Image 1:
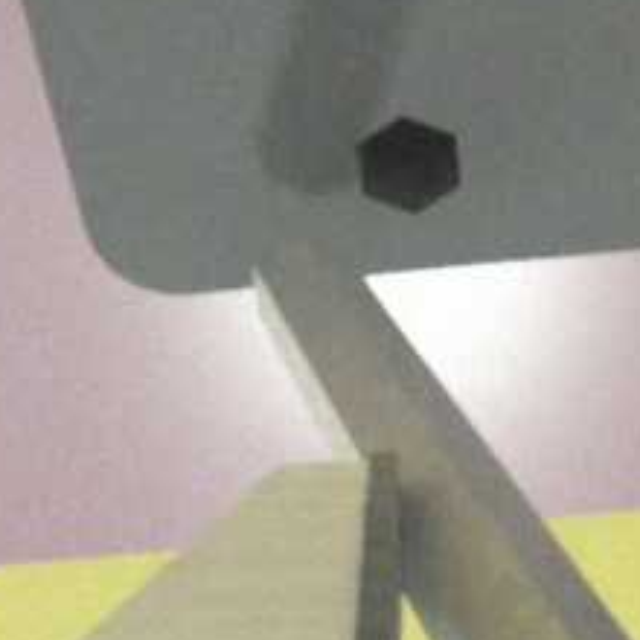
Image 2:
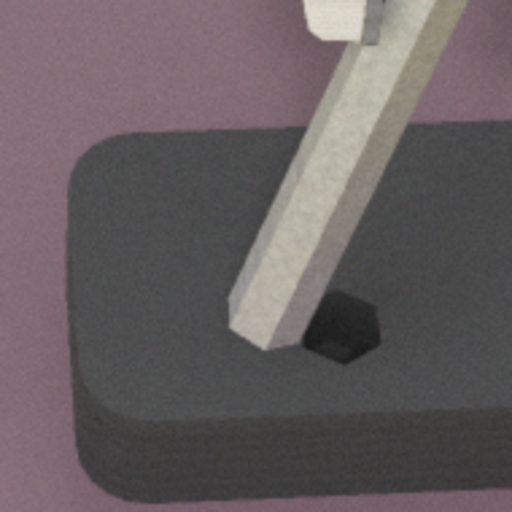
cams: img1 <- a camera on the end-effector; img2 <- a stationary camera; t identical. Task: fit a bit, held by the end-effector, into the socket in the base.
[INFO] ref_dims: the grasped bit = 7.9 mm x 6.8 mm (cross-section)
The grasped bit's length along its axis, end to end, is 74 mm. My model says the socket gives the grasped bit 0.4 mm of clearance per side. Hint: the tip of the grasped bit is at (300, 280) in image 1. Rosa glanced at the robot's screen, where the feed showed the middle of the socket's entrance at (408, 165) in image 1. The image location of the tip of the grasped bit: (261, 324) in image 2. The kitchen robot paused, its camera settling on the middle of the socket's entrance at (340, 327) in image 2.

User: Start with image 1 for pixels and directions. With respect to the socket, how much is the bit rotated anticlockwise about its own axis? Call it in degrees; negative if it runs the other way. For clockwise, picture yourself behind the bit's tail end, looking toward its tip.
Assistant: -5
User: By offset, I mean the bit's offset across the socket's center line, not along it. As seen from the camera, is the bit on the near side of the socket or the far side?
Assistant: far
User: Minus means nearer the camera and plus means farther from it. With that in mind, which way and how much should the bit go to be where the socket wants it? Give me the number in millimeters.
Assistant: -5.5 mm
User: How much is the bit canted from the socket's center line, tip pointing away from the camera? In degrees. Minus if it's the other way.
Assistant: 15
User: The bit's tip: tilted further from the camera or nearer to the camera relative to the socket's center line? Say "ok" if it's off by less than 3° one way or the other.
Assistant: Further
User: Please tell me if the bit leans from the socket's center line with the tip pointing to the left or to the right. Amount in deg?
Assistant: 14° left
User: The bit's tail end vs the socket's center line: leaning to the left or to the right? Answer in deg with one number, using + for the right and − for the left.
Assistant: 14
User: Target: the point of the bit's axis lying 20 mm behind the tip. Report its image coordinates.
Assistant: (366, 386)
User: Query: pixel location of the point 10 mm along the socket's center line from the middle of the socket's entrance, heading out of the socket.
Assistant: (408, 238)
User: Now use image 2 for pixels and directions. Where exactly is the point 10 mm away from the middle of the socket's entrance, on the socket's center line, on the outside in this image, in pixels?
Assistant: (348, 271)
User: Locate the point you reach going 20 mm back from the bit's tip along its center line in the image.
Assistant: (334, 173)
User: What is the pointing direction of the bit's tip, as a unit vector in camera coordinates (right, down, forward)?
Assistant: [-0.32, 0.71, 0.62]
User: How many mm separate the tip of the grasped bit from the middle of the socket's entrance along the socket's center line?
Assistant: 7.8 mm
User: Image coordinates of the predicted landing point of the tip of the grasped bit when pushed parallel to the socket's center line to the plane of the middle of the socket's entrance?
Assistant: (256, 366)
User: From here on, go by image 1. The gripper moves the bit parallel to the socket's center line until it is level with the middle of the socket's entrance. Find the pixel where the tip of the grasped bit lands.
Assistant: (305, 223)
